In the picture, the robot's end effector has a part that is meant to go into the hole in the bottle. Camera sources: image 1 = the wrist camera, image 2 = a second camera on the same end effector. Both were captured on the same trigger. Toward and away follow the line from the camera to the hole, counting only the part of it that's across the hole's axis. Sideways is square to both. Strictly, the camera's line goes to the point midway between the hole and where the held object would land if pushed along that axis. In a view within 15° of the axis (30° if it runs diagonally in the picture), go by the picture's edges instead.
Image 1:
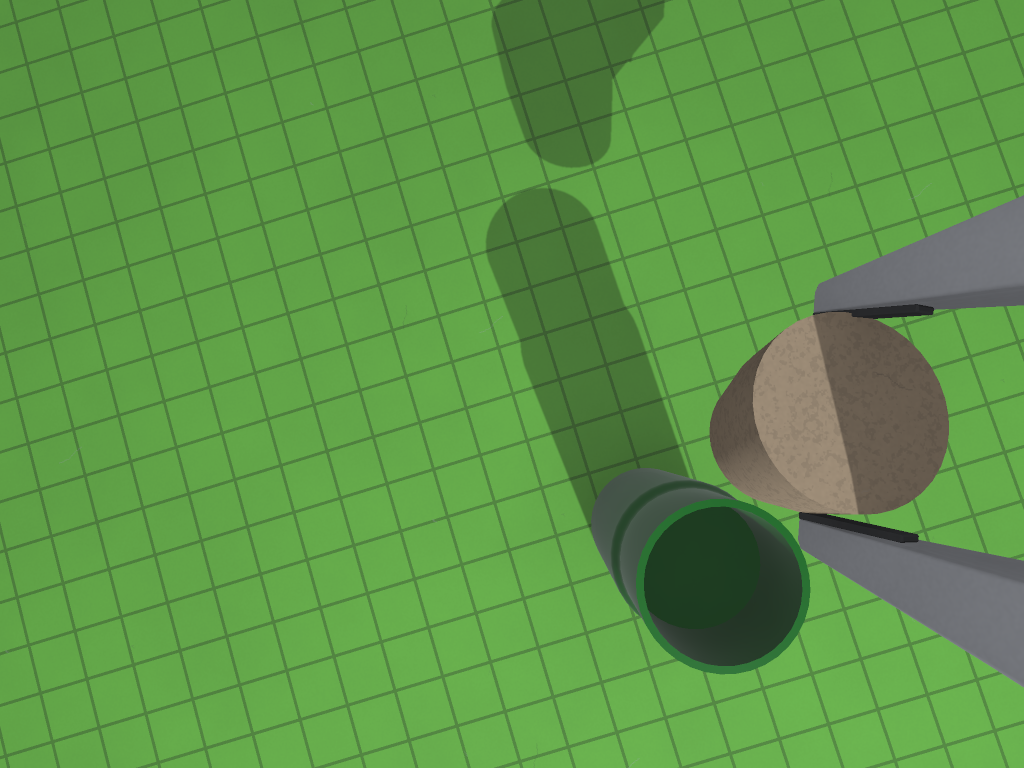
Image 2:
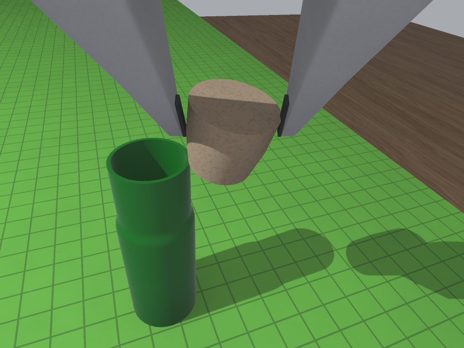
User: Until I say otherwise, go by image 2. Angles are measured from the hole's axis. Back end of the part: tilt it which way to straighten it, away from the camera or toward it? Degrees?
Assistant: Away from the camera, 9°

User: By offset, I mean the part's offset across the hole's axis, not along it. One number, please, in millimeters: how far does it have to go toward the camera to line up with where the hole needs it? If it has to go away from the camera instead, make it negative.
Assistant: -11 mm

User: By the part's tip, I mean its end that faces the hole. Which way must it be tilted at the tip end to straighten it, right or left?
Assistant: right

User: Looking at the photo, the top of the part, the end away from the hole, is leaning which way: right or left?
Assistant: right

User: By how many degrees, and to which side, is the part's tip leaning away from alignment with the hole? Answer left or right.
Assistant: 9 degrees, left

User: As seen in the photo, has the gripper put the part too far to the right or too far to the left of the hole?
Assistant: It has put it too far to the right.

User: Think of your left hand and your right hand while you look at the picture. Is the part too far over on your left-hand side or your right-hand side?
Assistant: It's too far over on the right-hand side.
